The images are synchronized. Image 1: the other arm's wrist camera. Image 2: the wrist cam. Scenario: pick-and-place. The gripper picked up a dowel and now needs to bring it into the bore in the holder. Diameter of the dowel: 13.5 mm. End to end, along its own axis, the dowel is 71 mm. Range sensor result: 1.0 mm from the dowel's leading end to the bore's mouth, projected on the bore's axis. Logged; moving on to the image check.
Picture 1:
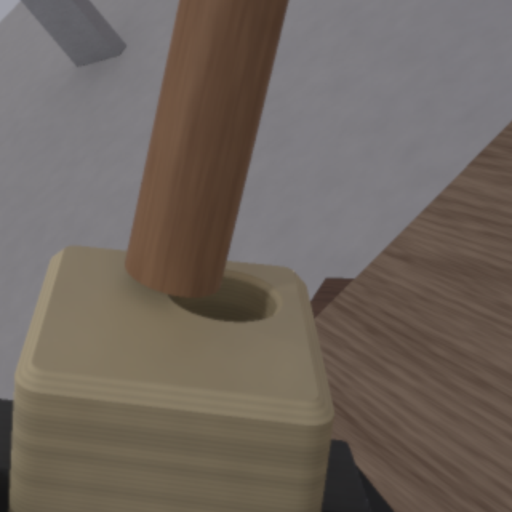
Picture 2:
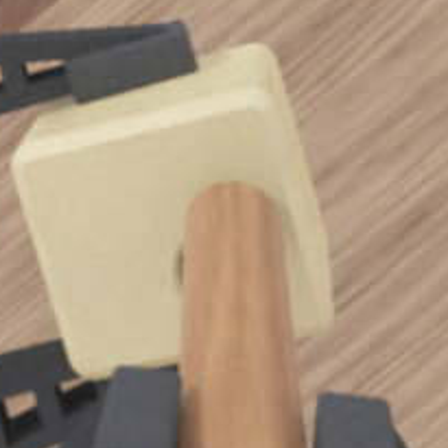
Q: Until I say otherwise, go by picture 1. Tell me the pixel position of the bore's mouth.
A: (224, 293)
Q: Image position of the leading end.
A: (172, 273)
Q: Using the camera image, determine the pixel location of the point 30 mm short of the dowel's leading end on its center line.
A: (218, 66)
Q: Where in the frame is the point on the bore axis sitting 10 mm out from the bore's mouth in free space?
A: (231, 225)
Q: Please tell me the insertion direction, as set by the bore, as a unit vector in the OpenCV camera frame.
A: [-0.04, 0.96, 0.29]
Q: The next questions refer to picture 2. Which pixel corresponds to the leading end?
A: (232, 225)
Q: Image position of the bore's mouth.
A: (228, 274)
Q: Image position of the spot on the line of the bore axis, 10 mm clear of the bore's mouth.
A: (226, 300)
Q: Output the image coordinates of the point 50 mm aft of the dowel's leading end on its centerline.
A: (240, 425)
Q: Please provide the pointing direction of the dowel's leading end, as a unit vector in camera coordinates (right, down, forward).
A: [0.14, -0.25, 0.96]
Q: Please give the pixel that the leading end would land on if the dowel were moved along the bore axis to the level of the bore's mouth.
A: (233, 223)
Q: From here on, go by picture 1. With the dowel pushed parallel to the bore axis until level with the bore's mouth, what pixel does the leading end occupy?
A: (172, 279)
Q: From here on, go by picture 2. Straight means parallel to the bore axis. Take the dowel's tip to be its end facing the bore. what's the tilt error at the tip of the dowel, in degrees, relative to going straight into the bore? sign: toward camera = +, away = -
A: +6°
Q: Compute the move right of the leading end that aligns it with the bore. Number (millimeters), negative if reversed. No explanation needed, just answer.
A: 0.0
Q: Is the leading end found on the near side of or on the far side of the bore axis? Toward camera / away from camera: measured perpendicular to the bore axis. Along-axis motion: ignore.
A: Near side
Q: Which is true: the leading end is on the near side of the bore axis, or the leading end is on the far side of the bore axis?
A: Near side
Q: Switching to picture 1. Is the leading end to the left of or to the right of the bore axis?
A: Left
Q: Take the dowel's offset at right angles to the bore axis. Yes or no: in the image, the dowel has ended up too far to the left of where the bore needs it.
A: Yes
